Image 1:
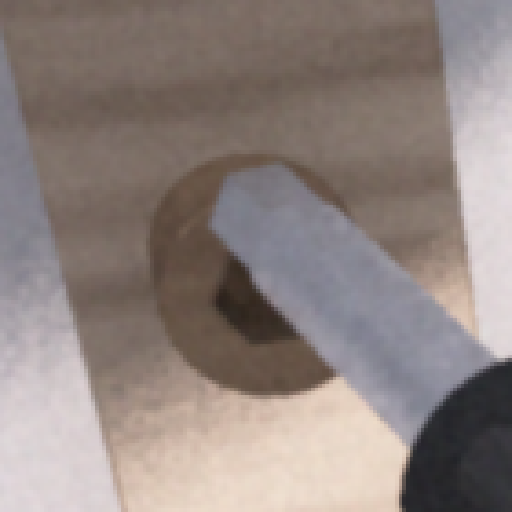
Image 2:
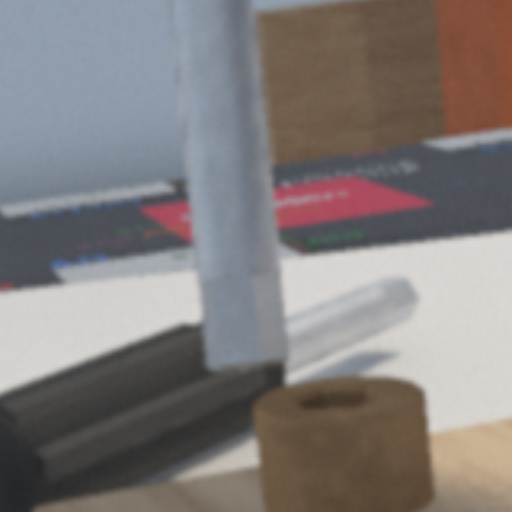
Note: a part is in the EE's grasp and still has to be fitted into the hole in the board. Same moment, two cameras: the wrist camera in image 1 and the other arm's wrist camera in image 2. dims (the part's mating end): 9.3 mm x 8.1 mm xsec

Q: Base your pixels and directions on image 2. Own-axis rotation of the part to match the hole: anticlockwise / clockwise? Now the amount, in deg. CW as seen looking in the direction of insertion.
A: Clockwise, 2°
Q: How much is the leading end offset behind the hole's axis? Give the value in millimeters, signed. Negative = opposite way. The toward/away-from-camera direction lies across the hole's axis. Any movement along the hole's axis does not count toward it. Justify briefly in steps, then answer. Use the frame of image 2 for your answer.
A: Image 2: leading end at x=248, y=368, hole at x=338, y=396
Image 1: leading end at x=260, y=211, hole at x=270, y=300
Let g be the gap along the axis, d the offset away from image 2's camera, and s the offset to the right in image 2
s ≈ -9.4 mm
In image 2 it looks 4.0 mm out along the axis: 0.97 g + 0.26 d + 0.01 s = 4.0
In image 1 it looks 1.4 mm across the axis (right is positive): 0.91 d - 0.41 s = 1.4
Solving: g = 4.9 mm, d = -2.7 mm
Answer: -2.7
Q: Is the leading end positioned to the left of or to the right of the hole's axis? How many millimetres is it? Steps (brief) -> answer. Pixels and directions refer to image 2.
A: Leading end at x=248, y=368, hole at x=338, y=396
Gap along the axis ≈ 5.0 mm
Pushed straight in, it lands at x=253, y=411
Its miss has a component of 85.6 px to the left
Scale that way ≈ 9.07 px/mm
Offset = 85.6 / 9.07 = 9.4 mm
Answer: Left, 9.4 mm
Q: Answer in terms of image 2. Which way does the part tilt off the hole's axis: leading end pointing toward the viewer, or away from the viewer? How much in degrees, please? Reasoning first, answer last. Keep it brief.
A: If it were straight, the part would be seen about 76° from end-on
It's seen about 91° from end-on
Its rear end leans 91 - 76 = 15° away from the viewer, so its leading end points toward the viewer
Answer: Toward, 15°
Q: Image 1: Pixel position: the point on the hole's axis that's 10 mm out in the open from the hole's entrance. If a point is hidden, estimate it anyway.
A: x=283, y=341
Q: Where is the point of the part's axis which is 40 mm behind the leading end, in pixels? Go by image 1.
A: x=460, y=409
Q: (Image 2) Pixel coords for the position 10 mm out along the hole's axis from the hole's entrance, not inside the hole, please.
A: x=329, y=309
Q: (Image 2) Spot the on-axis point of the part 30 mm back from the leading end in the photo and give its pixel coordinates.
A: x=220, y=100
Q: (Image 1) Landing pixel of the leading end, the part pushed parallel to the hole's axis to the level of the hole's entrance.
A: x=254, y=192
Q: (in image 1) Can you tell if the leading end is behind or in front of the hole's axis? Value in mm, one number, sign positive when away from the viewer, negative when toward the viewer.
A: -9.7
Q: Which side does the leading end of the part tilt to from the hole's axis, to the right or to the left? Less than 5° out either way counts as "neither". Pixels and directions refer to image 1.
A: Left
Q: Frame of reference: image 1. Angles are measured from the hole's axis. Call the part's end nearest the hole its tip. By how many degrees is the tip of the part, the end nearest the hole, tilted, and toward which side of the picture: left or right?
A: 13° to the left
